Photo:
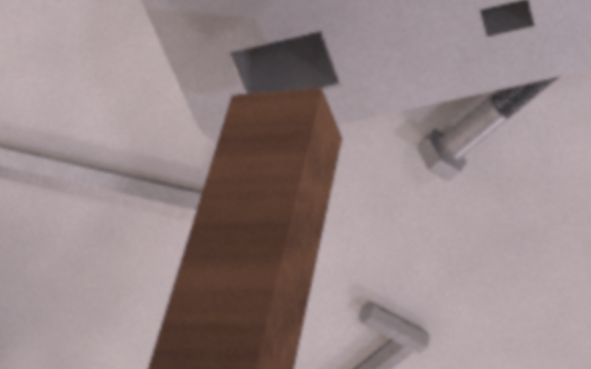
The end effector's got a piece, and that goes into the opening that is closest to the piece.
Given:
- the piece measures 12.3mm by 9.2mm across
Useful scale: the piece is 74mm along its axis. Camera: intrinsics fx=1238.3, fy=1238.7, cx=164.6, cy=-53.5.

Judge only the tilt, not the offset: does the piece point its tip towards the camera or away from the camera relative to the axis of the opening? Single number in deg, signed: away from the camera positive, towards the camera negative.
-6
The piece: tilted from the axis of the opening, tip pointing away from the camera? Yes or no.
no
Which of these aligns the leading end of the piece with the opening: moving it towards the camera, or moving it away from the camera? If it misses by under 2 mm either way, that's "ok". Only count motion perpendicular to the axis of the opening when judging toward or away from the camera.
ok
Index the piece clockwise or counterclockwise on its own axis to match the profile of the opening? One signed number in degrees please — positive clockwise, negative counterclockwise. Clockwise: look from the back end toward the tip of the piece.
1
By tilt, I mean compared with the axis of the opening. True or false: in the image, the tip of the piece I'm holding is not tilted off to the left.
True
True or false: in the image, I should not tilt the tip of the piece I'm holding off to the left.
False
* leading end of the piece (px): [287, 116]
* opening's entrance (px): [284, 69]
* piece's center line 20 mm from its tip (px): [254, 241]
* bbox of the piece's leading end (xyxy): [231, 88, 342, 142]
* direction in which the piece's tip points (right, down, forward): [0.26, -0.64, 0.73]
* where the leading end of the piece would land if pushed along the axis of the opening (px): [285, 69]
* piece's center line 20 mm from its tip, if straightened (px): [290, 232]
